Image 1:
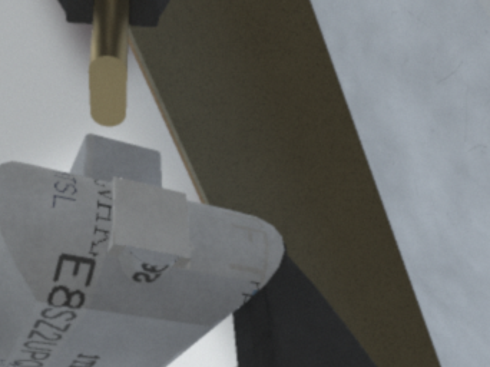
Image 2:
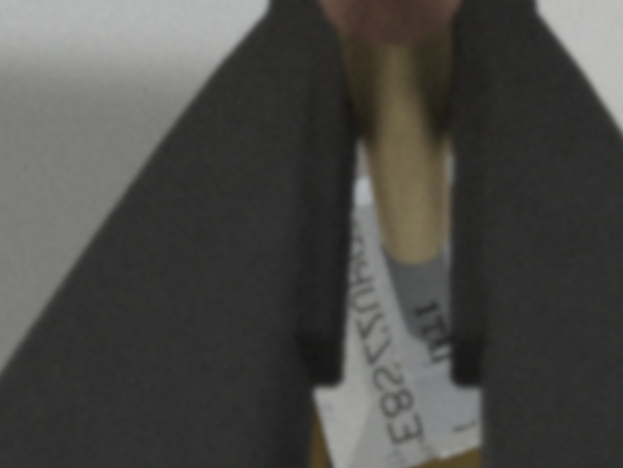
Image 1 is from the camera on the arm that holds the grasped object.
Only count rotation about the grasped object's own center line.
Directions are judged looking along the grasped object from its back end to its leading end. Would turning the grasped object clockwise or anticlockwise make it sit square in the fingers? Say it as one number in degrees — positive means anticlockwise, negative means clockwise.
19

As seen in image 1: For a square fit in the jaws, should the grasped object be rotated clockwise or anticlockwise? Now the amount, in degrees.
Anticlockwise, 19 deg

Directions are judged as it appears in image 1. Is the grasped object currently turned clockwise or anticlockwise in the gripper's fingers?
Clockwise
